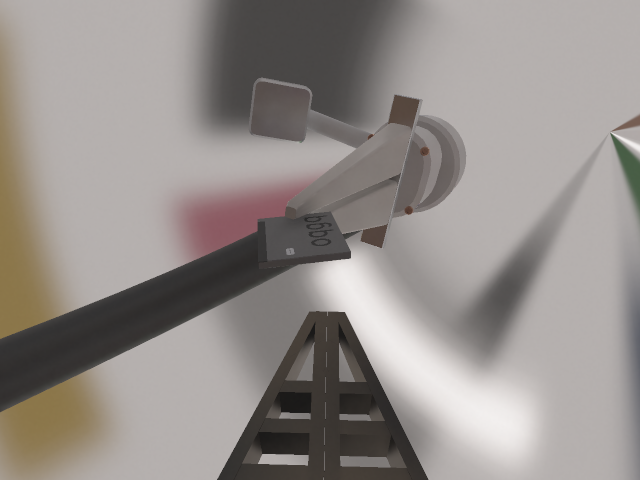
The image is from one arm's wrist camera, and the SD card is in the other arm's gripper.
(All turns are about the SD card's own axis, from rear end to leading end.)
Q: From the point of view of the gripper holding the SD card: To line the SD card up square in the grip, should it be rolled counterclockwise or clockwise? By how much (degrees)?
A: 14 degrees counterclockwise
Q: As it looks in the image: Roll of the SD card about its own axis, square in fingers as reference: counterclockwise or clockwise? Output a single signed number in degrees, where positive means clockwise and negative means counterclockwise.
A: -14
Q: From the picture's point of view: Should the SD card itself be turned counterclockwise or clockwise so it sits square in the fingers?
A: Clockwise
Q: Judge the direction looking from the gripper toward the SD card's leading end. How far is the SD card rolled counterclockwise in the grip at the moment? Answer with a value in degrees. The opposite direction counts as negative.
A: -14
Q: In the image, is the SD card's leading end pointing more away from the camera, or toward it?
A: Toward
